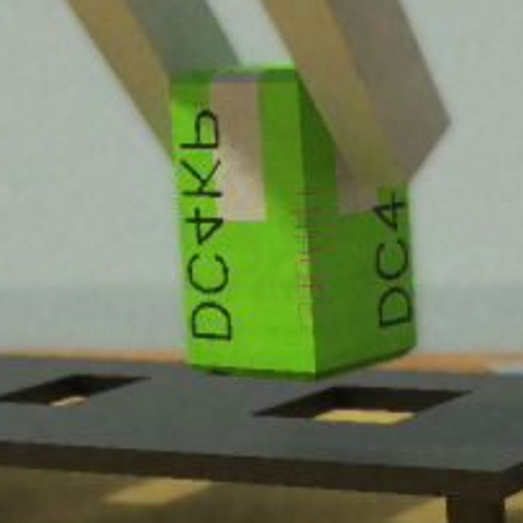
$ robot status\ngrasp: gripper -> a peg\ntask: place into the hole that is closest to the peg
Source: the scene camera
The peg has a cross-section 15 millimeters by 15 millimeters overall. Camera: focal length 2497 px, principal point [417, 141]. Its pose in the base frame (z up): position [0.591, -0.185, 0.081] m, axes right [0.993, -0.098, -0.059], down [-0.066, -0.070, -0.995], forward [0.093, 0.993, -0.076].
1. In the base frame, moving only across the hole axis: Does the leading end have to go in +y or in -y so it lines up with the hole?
+y

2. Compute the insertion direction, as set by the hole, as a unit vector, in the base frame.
[0.00, 0.00, -1.00]

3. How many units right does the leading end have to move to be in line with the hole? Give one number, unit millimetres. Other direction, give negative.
5.1

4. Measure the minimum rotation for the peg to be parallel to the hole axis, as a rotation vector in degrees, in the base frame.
[0, 0, 0]

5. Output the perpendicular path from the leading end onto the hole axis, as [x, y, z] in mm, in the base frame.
[5.6, 7.7, 0.0]

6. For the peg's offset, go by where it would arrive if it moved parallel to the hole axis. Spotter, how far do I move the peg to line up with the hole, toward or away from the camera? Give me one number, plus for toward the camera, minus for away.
-8.0 mm

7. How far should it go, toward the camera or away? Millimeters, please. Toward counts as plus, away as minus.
-8.0 mm

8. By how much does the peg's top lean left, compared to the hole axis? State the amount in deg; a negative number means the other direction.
0
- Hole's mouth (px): [362, 403]
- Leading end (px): [304, 365]
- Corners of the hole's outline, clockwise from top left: [246, 415], [336, 385], [474, 391], [390, 423]
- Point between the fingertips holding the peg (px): [315, 154]
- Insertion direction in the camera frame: [0.06, 1.00, 0.08]
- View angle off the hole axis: 80 degrees
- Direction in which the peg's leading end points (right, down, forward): [0.06, 1.00, 0.08]
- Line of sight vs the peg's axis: 81 degrees

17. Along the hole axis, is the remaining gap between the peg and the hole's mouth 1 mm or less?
No
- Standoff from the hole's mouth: 5.3 mm
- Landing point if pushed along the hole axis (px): [308, 422]
